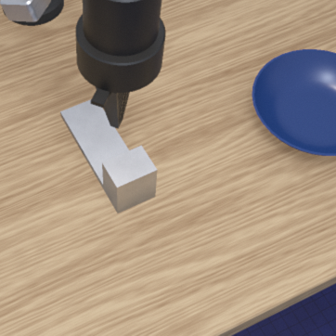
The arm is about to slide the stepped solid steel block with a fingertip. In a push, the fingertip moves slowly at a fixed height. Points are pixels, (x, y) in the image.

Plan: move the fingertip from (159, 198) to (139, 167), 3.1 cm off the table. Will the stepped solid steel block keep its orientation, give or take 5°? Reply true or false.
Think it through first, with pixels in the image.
In the image, it goes mostly up.
The center of mass is at (118, 165). Projected to the push's height, it's at (118, 160).
The push's line passes right of the center of mass.
Pushing up, right of the center of mass, turns it counterclockwise.
Answer: false
